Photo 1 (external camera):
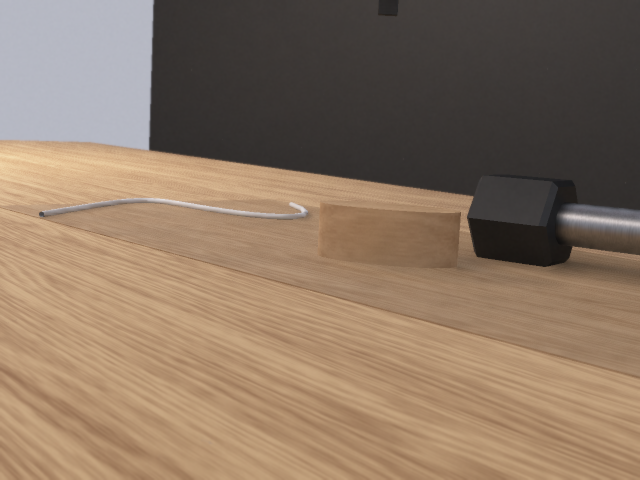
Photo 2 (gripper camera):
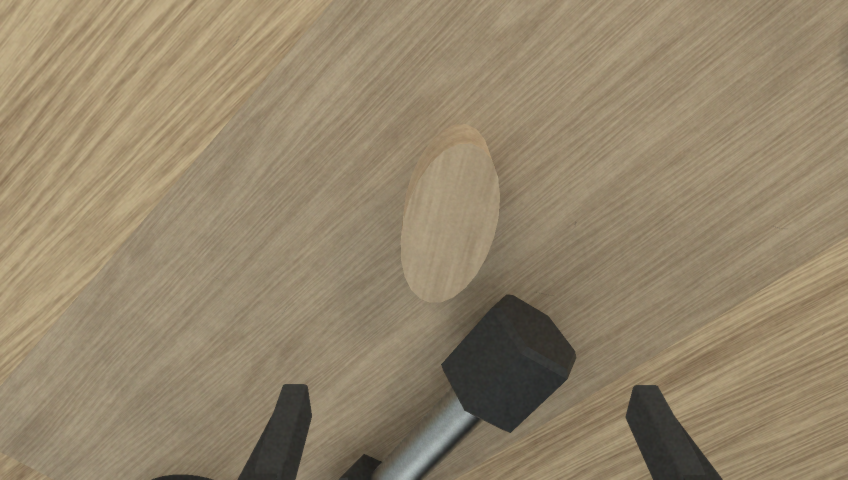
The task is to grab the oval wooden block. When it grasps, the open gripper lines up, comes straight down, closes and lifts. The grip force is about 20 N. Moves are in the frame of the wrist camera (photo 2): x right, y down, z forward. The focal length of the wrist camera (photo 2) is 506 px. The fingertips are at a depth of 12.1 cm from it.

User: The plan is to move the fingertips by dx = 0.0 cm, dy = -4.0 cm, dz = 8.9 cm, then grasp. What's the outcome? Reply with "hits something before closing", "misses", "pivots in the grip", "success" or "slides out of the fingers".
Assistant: misses

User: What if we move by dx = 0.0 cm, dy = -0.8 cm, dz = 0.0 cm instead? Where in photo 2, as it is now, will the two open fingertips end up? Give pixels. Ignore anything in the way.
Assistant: (310, 366) and (628, 367)

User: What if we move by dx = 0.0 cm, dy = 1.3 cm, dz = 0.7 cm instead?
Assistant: (316, 442) and (617, 444)

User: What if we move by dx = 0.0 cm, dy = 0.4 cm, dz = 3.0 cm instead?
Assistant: (333, 383) and (587, 383)

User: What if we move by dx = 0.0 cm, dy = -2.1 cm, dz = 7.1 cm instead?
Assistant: (352, 284) and (552, 284)

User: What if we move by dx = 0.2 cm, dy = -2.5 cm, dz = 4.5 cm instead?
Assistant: (348, 279) and (579, 279)
